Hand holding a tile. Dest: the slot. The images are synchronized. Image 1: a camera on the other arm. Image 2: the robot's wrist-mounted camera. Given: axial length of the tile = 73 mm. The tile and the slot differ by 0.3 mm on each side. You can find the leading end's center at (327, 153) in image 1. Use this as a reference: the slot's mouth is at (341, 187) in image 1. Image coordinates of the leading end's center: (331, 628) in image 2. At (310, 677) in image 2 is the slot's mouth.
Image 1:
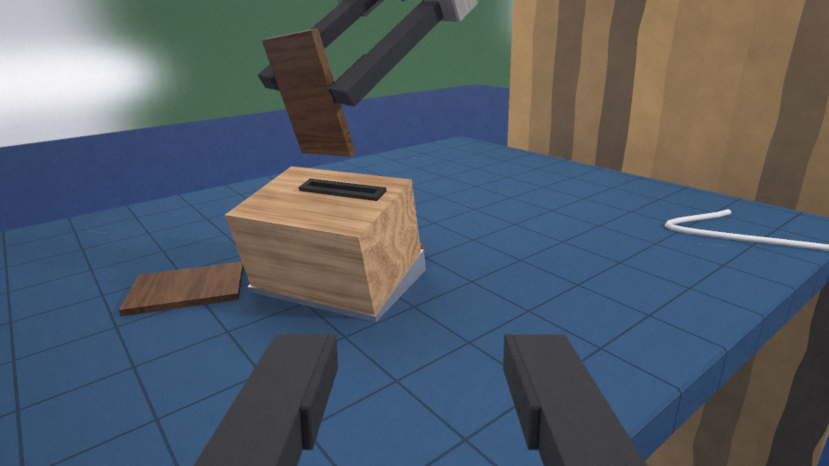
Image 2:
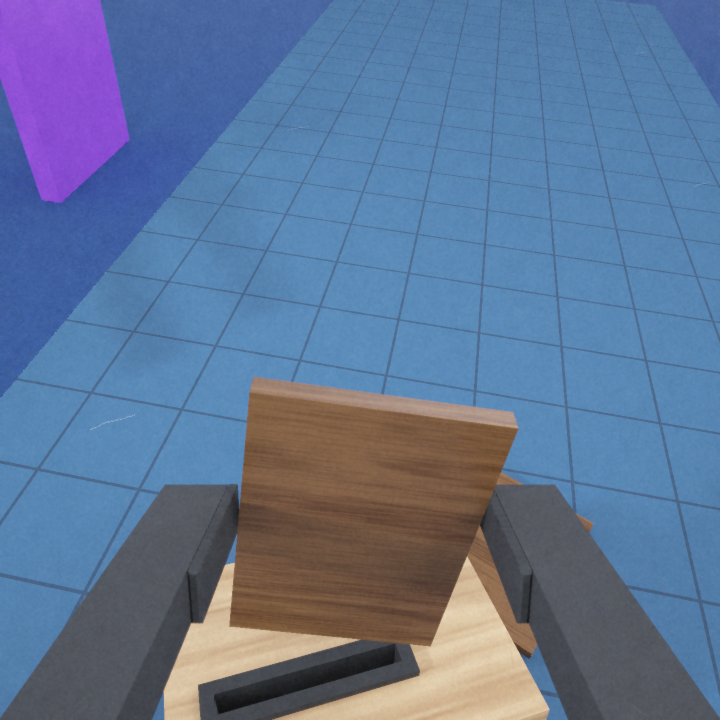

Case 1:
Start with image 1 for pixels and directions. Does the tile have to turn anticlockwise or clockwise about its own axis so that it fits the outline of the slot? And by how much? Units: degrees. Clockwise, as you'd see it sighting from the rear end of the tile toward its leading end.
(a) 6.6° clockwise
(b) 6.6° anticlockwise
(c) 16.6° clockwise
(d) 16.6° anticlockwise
d

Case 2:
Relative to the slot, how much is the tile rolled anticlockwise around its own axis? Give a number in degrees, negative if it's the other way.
-16.6

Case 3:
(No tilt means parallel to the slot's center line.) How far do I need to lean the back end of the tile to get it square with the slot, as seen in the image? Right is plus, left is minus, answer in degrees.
5.8°

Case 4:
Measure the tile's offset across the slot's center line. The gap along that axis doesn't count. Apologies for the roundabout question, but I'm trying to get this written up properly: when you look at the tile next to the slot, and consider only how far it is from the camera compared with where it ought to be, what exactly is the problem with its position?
It's too far from the camera

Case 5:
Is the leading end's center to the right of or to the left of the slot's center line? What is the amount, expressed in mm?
4 mm left

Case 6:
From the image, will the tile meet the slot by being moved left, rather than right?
No

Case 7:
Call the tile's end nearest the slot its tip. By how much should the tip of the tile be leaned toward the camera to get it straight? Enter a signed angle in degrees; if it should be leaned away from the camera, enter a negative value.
-7.3°

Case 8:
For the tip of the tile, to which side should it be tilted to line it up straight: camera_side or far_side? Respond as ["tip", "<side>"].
["tip", "far_side"]
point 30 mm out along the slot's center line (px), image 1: (332, 144)
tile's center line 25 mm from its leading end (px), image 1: (315, 115)
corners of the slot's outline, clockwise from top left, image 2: (213, 694), (395, 643), (402, 661), (215, 715)
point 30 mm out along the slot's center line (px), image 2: (305, 611)
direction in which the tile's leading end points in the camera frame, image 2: [-0.17, 0.82, 0.54]
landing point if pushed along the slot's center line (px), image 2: (333, 676)
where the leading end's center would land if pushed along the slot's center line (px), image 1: (334, 185)

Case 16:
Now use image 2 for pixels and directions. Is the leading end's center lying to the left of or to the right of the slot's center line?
right

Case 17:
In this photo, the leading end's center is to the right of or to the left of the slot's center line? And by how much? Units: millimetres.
6 mm right
